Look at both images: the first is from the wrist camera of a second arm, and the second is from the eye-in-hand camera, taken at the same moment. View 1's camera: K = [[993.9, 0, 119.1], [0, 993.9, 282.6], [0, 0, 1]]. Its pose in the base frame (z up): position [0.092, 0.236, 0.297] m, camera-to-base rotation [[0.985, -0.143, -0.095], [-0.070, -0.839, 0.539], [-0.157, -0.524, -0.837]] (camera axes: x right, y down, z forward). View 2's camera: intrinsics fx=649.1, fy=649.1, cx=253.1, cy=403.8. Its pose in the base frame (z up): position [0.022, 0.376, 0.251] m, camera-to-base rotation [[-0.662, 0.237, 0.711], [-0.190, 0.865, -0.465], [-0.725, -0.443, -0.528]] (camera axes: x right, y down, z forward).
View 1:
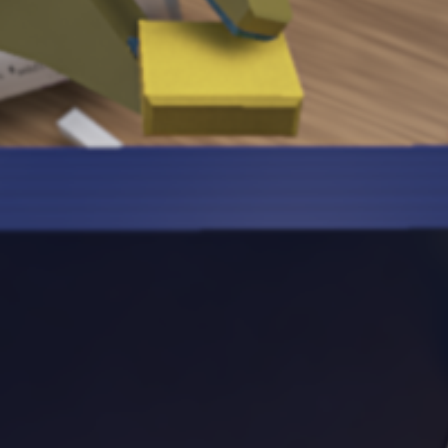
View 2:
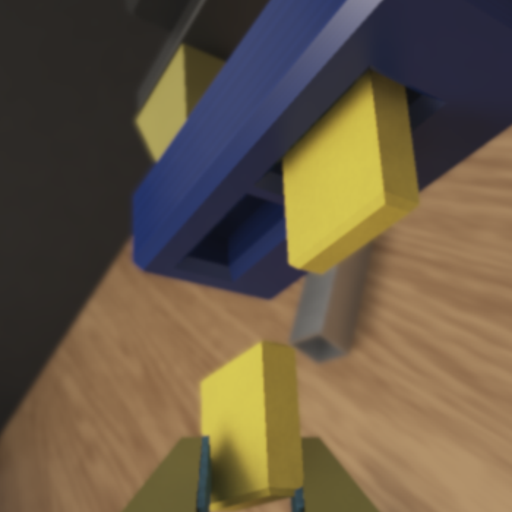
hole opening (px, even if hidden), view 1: [267, 239]
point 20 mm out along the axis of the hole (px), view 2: [242, 348]
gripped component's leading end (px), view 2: [245, 361]
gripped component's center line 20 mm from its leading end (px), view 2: [249, 482]
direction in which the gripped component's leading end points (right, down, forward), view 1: [0.02, 0.64, -0.77]
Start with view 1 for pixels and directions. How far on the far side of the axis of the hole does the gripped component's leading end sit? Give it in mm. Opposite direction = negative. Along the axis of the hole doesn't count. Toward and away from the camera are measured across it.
-2
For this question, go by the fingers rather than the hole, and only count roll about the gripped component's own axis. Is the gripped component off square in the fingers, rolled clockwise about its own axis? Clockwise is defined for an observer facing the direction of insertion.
yes
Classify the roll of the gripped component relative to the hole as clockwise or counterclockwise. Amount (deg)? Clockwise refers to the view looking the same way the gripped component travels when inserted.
counterclockwise, 1°
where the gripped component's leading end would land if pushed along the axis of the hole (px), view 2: [239, 234]
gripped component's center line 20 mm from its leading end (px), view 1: [209, 48]
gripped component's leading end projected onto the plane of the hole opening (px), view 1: [244, 229]
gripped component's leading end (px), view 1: [222, 120]
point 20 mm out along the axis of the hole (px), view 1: [246, 143]
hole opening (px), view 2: [238, 243]
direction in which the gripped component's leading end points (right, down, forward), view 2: [-0.04, -0.96, 0.28]
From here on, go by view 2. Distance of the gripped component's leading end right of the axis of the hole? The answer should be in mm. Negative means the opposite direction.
0
